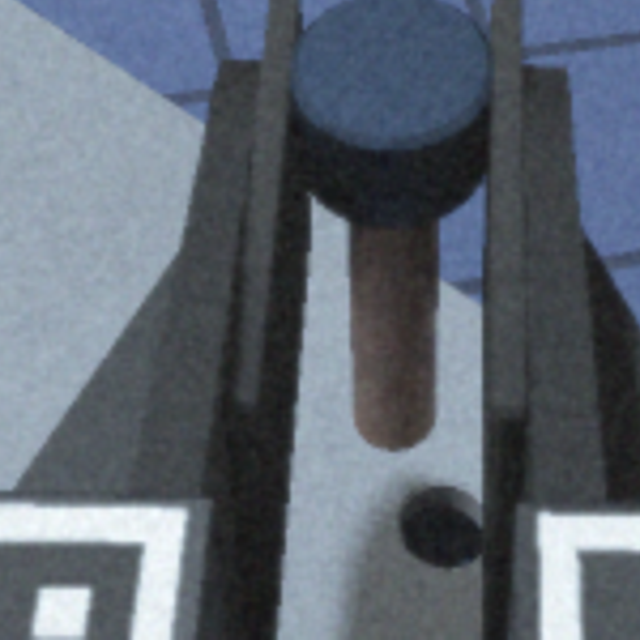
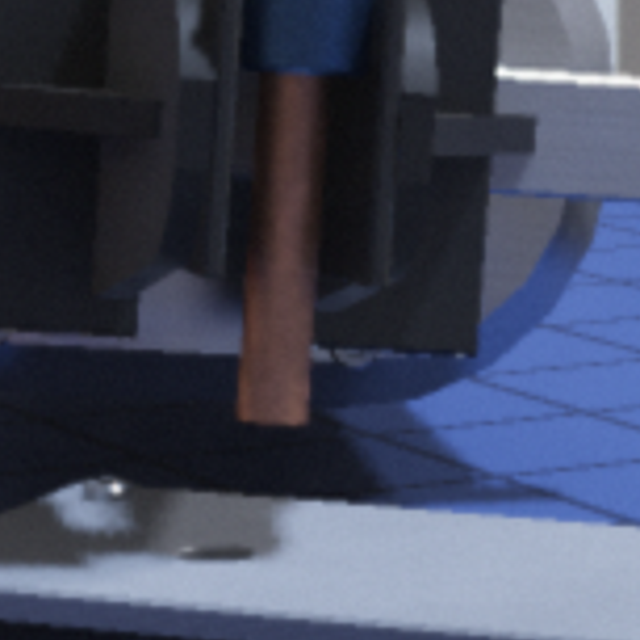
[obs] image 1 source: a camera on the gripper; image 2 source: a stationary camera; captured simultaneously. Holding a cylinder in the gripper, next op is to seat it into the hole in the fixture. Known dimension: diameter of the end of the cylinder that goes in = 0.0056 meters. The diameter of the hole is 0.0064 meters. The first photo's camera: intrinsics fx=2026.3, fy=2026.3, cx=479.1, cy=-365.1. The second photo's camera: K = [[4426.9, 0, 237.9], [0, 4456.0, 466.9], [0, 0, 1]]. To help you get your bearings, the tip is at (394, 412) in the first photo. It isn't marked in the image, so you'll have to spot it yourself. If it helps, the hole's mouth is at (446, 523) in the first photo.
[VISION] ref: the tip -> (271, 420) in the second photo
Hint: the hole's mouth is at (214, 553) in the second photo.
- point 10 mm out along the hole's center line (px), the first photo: (462, 434)
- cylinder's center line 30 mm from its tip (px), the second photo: (297, 39)
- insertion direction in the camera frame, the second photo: [0.01, 0.98, 0.19]
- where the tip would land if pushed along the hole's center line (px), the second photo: (272, 552)
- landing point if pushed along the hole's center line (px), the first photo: (380, 508)
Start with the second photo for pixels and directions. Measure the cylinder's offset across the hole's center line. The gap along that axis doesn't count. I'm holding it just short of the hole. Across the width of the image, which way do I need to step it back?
To the left.
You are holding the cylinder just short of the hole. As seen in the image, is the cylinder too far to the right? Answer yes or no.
Yes
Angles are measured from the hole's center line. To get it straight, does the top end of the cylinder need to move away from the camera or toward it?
Toward
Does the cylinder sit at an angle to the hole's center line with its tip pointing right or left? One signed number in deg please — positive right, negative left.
-4.6
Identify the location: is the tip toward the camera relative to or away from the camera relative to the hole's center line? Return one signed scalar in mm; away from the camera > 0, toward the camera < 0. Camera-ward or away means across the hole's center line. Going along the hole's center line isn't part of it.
0.0
